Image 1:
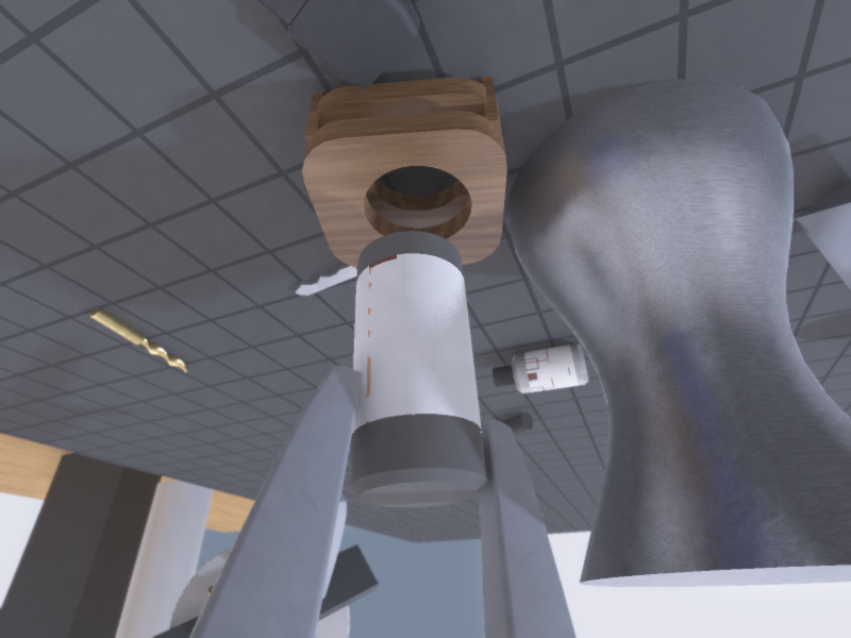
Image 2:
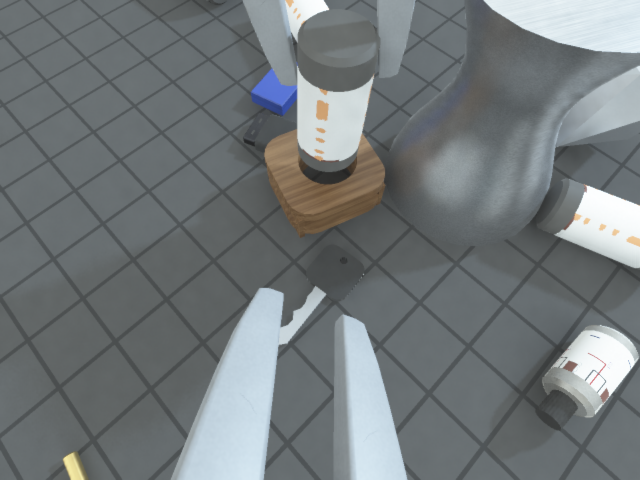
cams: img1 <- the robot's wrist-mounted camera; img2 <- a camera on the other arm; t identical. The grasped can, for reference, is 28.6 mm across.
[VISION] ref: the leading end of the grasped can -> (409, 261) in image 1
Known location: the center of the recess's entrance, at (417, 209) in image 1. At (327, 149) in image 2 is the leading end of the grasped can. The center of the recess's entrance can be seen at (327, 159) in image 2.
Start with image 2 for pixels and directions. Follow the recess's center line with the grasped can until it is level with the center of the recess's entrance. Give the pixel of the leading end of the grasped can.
(326, 168)
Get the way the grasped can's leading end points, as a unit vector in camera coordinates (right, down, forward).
[-0.03, 0.44, 0.90]
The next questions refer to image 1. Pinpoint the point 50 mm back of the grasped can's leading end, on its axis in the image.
(416, 438)
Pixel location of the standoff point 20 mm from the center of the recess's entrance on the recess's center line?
(417, 264)
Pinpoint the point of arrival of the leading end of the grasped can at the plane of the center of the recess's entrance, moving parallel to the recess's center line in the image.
(410, 221)
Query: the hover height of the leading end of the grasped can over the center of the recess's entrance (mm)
15.0 mm
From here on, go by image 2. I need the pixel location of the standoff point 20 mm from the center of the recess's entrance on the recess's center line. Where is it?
(328, 133)
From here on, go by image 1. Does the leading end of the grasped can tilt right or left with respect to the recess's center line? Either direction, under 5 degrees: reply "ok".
ok
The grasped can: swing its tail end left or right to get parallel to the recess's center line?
Left
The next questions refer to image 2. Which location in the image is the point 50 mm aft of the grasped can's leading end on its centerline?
(336, 62)
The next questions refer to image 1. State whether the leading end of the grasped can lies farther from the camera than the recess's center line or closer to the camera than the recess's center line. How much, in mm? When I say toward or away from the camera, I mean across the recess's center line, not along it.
Farther, 4.9 mm
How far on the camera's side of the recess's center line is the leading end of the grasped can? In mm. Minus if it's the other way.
-4.9
